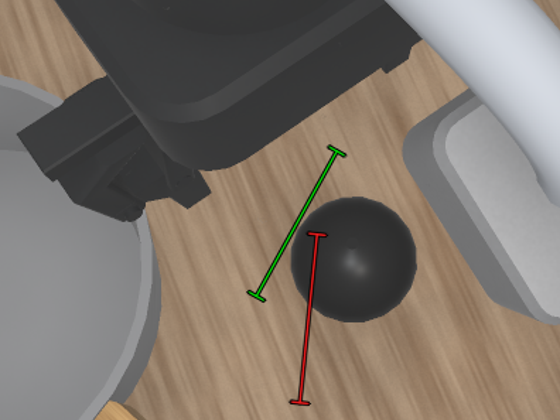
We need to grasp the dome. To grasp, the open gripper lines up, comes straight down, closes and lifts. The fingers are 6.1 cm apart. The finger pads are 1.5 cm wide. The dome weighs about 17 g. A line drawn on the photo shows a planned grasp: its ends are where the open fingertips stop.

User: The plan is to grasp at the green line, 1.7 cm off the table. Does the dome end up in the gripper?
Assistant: No.
